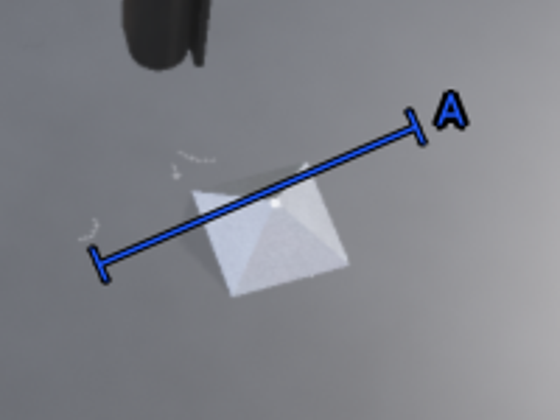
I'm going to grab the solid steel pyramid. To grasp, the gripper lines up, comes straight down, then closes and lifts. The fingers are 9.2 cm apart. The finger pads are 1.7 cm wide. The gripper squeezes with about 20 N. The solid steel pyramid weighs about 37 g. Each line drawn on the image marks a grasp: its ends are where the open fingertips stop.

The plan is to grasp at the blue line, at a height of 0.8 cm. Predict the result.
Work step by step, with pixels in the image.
Open fingertips: (99, 264) and (416, 127)
Way in: clear.
The fingers overlap it by 0.5 cm from their tips.
They meet a corner or a slope.
That's too steep for friction to hold.
Answer: It slips out of the fingers as they lift.
